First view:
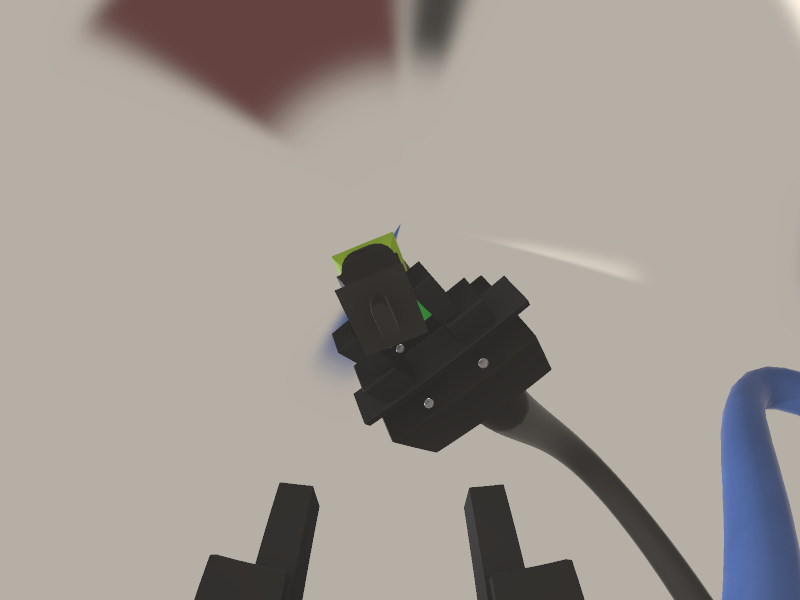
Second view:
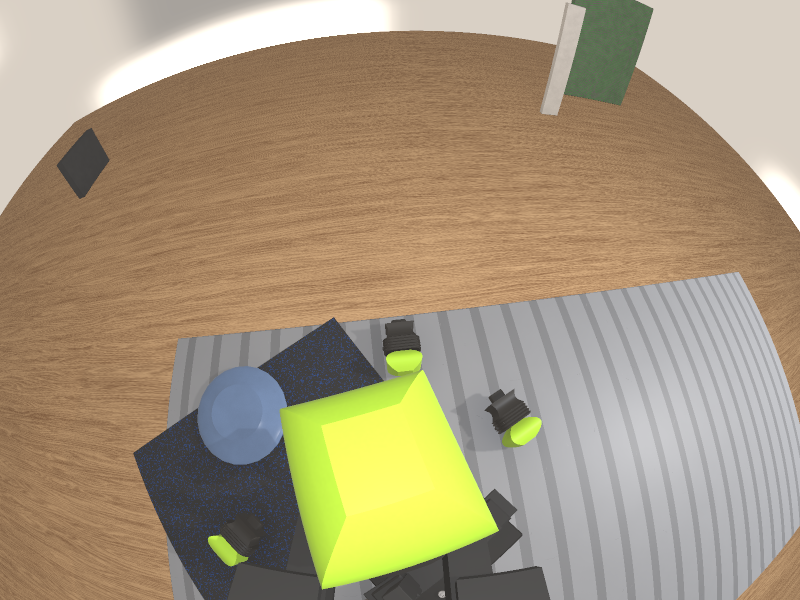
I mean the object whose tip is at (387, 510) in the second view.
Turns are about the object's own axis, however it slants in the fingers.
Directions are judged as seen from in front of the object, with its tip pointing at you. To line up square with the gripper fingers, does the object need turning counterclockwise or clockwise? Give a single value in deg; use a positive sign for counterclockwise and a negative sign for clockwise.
19.3
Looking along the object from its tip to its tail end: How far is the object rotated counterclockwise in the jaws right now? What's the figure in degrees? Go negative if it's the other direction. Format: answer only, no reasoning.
-19.3
